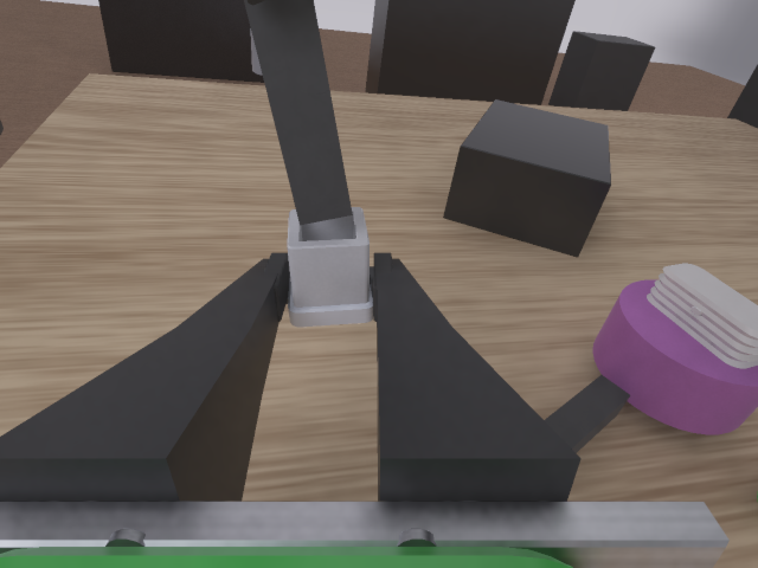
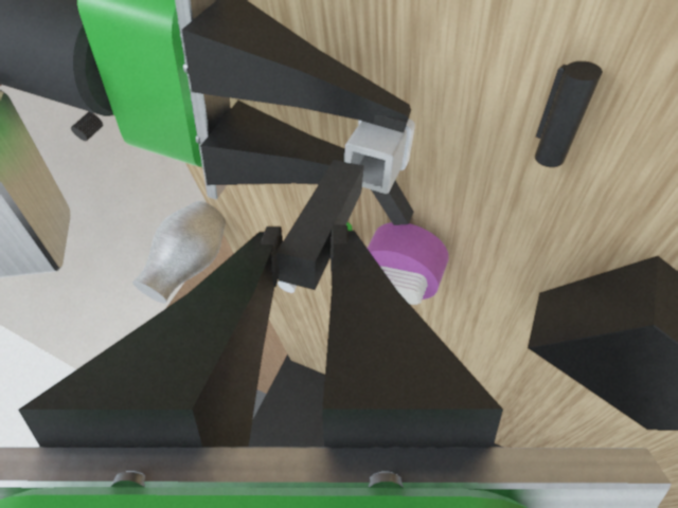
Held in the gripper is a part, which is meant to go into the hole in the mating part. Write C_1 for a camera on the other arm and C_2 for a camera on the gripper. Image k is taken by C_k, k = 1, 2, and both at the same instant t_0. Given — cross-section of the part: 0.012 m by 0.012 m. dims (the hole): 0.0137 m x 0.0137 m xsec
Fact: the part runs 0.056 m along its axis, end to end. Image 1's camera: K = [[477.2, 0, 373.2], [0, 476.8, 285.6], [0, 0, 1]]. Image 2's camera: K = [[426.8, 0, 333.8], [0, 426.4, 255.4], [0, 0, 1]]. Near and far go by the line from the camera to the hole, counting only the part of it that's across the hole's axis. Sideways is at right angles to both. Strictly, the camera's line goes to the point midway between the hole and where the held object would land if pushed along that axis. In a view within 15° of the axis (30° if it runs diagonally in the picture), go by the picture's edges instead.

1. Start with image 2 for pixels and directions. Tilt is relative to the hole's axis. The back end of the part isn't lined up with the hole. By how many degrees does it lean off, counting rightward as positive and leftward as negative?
+2°
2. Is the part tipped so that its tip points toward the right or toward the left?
Its tip points toward the left.
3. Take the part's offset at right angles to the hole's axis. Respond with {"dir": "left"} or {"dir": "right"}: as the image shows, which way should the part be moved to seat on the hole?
{"dir": "right"}
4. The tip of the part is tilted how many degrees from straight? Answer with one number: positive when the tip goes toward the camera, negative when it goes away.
-10°
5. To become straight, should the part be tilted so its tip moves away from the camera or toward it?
It should be tilted so its tip moves toward the camera.
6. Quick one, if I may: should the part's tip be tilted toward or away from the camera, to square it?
Toward
